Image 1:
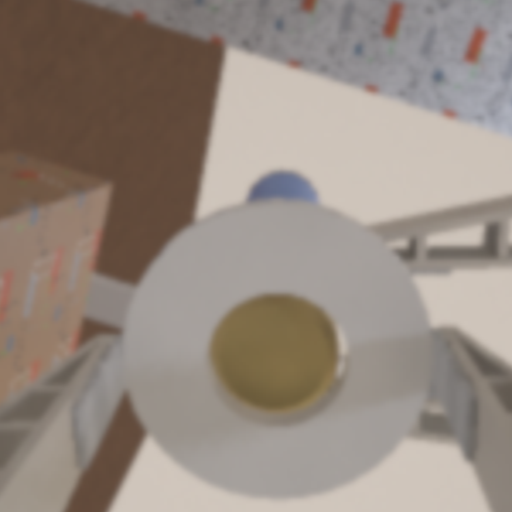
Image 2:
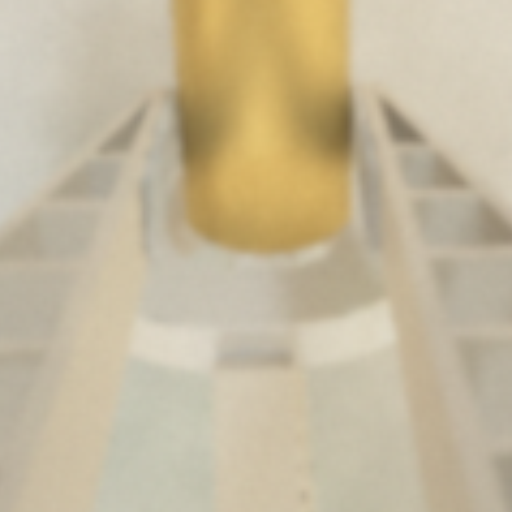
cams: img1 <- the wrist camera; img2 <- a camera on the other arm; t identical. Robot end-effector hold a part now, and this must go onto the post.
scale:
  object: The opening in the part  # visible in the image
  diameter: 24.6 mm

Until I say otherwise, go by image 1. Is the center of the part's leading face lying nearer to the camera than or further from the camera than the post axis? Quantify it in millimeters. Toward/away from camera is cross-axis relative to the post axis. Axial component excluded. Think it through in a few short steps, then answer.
Image 1: leading end at x=277, y=350, post at x=274, y=358
Image 2: leading end at x=256, y=232, post at x=269, y=223
Let g be the gap along the axis, d the offset away from image 1's camera, and s the offset to the right in image 1
s ≈ 0.6 mm
In image 1 it looks -1.5 mm out along the axis: 0.32 g + 0.95 d - 0.01 s = -1.5
In image 2 it looks 1.2 mm out along the axis: 0.91 g - 0.02 d + 0.42 s = 1.2
Solving: g = 1.0 mm, d = -1.9 mm
Final answer: nearer, 1.9 mm

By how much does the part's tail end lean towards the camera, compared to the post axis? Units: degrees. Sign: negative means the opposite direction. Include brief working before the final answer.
Leading end at x=277, y=350
10 mm back along its center line: x=277, y=369
If it were straight, that would be at x=277, y=368
The difference has a component of 0.2 px further from the camera
At about 5.56 px/mm, that's 0.2 / 5.56 = 0.0 mm
Its tail end leans asin(0.0 / 10) = 0° that way
Final answer: 0

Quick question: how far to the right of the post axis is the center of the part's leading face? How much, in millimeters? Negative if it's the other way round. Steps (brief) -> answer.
Leading end at x=277, y=350, post at x=274, y=358
Gap along the axis ≈ 1.1 mm
Pushed straight on, it lands at x=277, y=348
Its miss has a component of 3.2 px to the right
Scale that way ≈ 5.5 px/mm
Offset = 3.2 / 5.5 = 0.6 mm
Final answer: 0.6
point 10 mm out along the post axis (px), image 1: x=273, y=377
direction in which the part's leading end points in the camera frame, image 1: [0.02, -0.38, 0.92]
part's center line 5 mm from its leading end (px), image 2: x=258, y=263
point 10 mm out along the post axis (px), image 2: x=271, y=284
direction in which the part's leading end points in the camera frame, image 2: [-0.04, -0.93, -0.37]
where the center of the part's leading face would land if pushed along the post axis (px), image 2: x=256, y=226

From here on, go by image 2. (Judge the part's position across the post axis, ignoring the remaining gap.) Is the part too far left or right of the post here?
left

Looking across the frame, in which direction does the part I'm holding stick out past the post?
To the left.
